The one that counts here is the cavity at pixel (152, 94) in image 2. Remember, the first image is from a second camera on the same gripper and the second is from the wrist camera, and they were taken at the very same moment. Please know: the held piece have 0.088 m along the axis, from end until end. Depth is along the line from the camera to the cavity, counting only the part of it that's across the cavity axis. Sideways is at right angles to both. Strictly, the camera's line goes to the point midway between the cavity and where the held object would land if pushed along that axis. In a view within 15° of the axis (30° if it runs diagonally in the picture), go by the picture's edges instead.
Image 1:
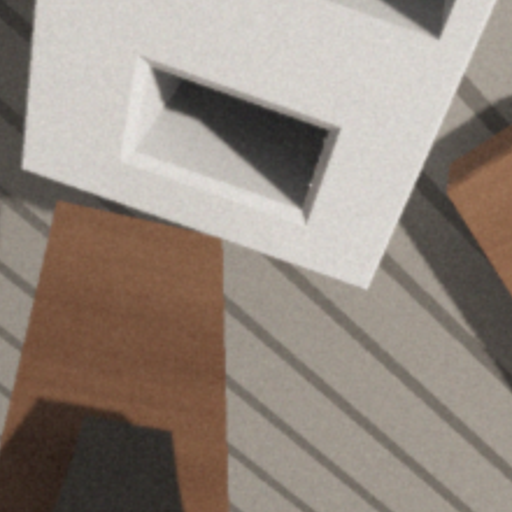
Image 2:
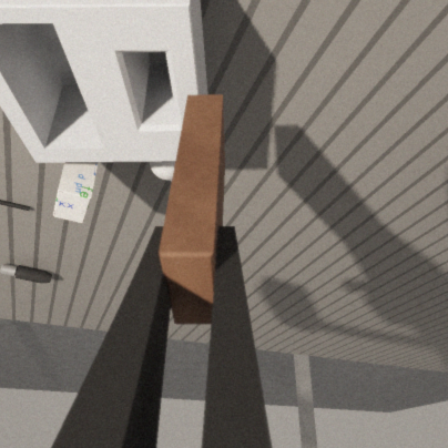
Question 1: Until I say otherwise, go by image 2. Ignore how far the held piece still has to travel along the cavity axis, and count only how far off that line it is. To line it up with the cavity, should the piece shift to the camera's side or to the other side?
the camera's side

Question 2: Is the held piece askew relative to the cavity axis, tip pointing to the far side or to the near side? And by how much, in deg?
Far side, 13 deg

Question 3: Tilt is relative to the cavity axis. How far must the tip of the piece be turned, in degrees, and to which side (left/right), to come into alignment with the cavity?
3 degrees, left

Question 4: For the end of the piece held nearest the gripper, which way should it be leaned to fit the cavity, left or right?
right

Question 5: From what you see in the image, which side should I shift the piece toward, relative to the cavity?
The left
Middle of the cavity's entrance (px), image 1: (226, 144)
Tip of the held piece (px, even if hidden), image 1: (135, 248)
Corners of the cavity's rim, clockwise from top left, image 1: (146, 69), (328, 134), (299, 214), (130, 154)
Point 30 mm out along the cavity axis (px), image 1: (189, 215)
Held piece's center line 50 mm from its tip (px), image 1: (118, 407)
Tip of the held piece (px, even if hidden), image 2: (207, 131)
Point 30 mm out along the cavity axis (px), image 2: (145, 148)
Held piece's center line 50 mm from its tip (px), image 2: (200, 206)
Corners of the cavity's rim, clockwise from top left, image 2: (121, 55), (165, 55), (177, 127), (141, 127)
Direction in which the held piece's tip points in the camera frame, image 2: [0.00, -0.75, 0.67]
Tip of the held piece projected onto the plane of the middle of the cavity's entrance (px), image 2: (208, 116)
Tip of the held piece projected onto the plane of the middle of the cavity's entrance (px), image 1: (146, 228)

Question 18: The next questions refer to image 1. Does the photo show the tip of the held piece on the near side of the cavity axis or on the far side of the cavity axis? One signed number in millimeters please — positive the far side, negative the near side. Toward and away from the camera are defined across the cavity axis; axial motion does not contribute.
24.9

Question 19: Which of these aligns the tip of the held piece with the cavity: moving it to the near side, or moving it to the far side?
Near side

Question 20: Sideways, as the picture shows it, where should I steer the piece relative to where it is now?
Further right

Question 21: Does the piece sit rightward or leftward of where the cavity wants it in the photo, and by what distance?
Leftward, 5.7 mm
